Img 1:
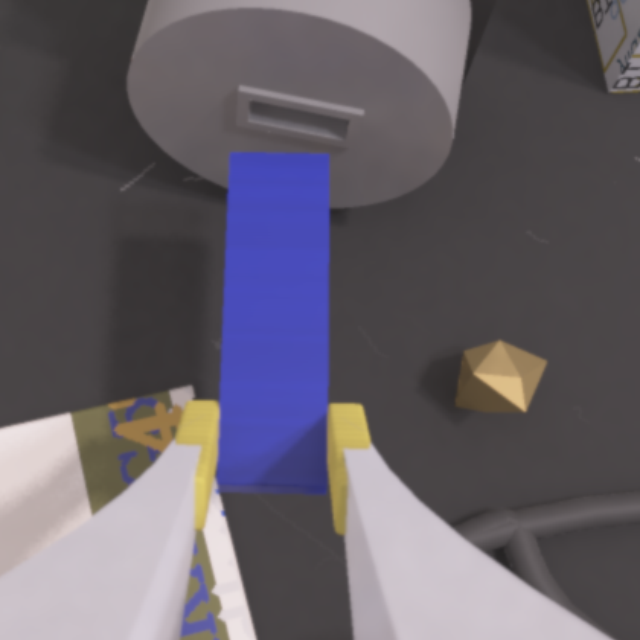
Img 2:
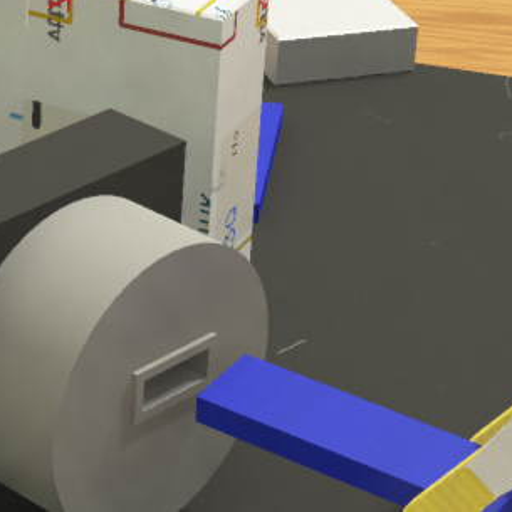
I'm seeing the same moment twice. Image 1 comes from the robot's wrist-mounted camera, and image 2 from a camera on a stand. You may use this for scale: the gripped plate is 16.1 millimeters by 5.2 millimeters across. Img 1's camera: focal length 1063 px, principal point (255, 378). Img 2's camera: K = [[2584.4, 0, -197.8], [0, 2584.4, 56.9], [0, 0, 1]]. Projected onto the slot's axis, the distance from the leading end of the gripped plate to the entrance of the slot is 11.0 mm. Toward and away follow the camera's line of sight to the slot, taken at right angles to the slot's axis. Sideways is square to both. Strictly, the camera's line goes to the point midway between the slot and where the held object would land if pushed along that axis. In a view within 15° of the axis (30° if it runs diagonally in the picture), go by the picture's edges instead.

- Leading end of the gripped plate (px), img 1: (279, 160)
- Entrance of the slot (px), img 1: (297, 120)
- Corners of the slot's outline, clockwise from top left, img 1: (249, 100), (349, 119), (344, 140), (247, 121)
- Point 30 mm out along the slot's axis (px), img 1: (264, 276)
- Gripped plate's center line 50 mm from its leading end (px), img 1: (272, 456)
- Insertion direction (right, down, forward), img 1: [0.19, -0.92, 0.34]
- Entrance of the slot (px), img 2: (176, 379)
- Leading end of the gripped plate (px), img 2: (219, 386)
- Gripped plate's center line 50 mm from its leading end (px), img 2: (485, 493)
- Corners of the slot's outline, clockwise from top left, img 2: (144, 381), (209, 347), (207, 378), (142, 412)
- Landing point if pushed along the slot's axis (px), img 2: (171, 362)
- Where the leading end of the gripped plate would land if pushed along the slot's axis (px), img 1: (291, 104)
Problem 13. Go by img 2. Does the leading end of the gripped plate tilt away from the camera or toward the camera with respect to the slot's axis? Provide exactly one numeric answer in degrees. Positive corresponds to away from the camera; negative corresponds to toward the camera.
-8
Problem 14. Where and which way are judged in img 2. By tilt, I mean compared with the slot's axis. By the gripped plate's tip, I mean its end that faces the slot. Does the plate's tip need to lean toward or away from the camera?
It needs to lean away from the camera.
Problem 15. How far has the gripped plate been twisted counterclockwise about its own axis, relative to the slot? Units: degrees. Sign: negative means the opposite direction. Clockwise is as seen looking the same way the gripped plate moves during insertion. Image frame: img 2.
4
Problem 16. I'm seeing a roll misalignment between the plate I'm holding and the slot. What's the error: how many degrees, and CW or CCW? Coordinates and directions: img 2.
4° CCW
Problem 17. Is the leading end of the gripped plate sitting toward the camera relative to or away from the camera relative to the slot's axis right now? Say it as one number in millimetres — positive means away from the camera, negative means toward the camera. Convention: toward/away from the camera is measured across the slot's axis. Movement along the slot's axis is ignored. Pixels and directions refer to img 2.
-4
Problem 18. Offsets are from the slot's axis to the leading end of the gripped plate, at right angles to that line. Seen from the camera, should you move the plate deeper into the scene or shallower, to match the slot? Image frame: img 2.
Deeper
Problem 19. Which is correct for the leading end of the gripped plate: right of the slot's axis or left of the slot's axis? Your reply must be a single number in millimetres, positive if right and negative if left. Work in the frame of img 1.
-2
